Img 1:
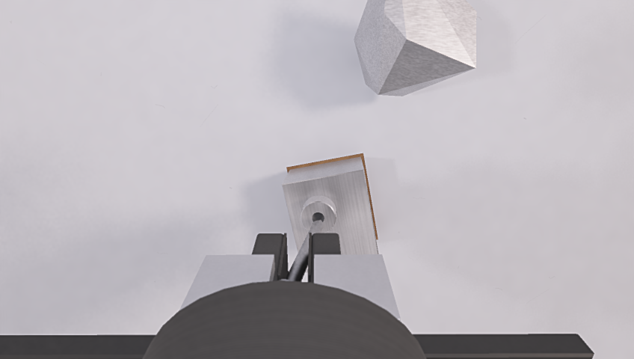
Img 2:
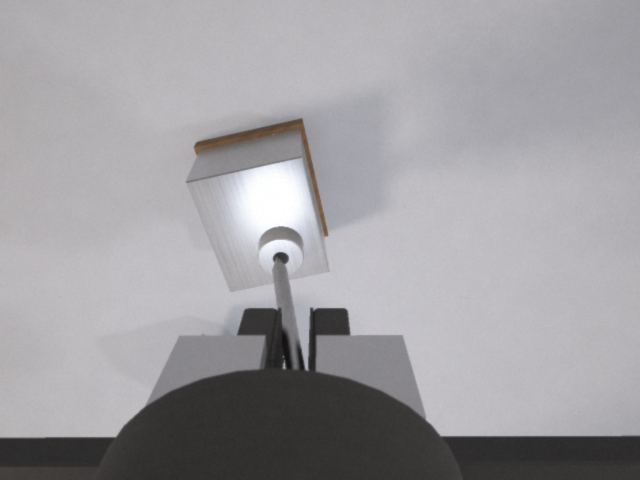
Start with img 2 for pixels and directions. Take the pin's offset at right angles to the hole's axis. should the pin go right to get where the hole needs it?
yes
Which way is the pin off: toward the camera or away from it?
Toward the camera, 1 mm.
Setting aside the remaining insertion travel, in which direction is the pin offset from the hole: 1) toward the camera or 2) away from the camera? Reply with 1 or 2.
1
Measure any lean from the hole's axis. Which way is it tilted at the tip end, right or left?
left
